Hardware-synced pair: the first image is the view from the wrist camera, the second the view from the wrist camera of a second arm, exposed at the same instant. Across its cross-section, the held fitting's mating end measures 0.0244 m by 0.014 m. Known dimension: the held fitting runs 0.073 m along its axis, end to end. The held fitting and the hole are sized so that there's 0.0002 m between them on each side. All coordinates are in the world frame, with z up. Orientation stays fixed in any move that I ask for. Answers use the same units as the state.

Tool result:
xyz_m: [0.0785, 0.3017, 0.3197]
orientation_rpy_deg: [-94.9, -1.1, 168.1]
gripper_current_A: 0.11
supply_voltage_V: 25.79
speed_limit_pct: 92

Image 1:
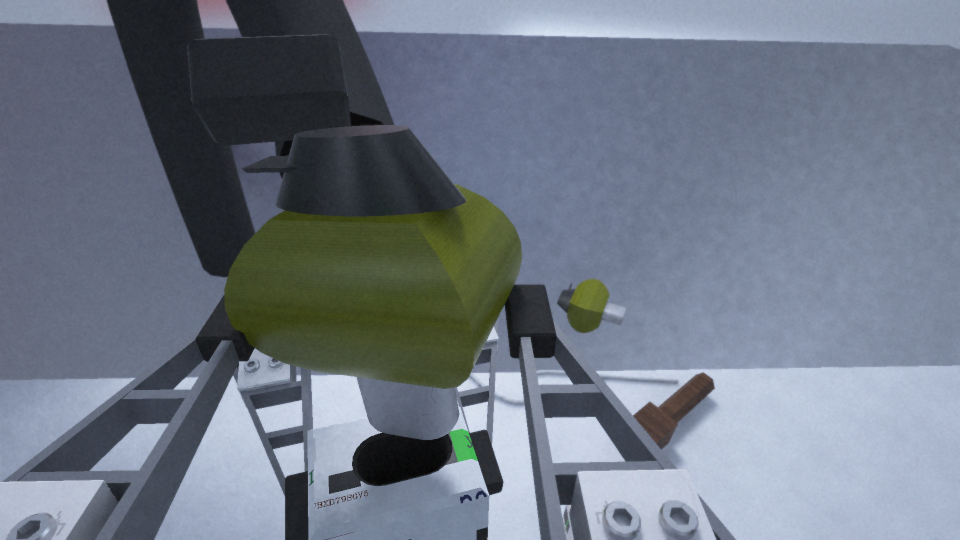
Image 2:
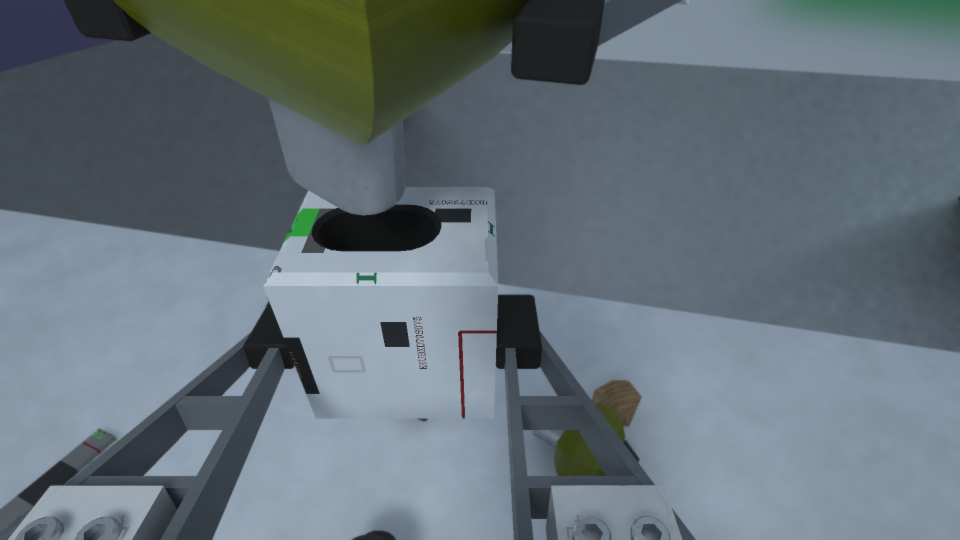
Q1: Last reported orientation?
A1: [-94.9, -1.1, 168.1]
